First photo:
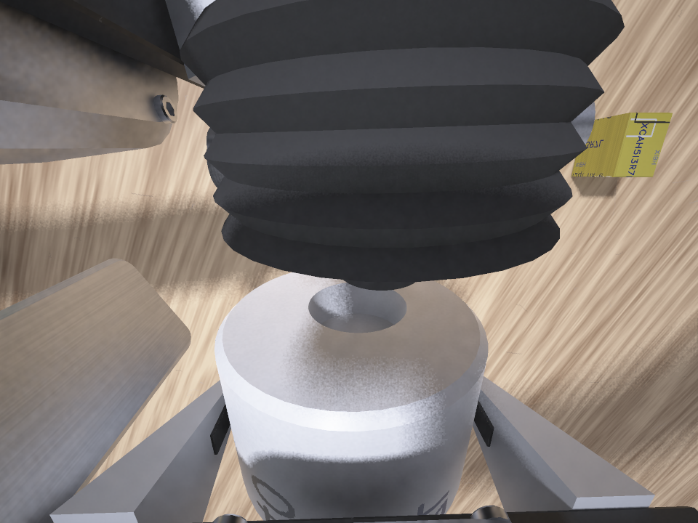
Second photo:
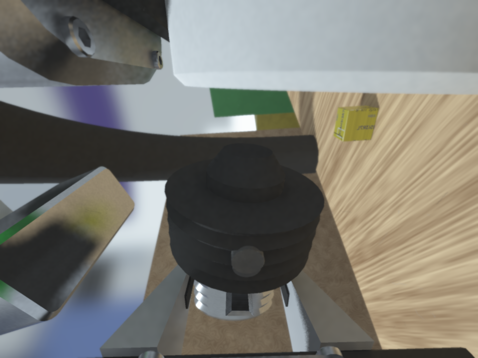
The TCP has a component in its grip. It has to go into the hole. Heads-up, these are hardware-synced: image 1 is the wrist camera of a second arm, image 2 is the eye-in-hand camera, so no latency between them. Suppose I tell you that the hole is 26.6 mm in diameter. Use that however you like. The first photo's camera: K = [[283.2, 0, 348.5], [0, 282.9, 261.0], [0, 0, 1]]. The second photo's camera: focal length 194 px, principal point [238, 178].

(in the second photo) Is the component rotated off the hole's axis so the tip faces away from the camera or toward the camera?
away
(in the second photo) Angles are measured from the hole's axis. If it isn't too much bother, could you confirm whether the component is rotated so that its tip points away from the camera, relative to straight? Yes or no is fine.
Yes
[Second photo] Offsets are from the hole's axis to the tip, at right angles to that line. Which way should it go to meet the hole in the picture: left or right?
Right
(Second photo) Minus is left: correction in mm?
18.6 mm
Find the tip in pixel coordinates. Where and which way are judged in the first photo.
[379, 269]
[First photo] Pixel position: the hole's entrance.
[357, 303]
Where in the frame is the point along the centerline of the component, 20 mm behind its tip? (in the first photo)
[381, 157]
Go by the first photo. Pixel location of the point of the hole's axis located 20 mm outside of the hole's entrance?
[357, 232]
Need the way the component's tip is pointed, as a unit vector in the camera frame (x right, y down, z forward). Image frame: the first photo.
[0.03, 0.90, 0.43]
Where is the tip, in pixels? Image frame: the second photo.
[247, 149]
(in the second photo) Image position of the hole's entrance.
[321, 87]
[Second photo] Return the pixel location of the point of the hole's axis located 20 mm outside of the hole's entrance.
[308, 159]
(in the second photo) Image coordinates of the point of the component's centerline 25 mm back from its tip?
[241, 215]
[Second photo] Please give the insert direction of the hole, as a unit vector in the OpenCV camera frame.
[0.02, -0.89, -0.45]
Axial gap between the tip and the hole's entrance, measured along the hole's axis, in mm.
18.1 mm
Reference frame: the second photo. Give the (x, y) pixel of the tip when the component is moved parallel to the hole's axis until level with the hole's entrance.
[250, 85]
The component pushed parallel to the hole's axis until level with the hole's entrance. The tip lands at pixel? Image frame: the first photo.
[376, 347]
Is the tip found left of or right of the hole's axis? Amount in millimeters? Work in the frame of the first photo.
4.8 mm right
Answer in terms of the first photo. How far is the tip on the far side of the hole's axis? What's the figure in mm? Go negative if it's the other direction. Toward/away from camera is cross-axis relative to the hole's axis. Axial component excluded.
-18.0
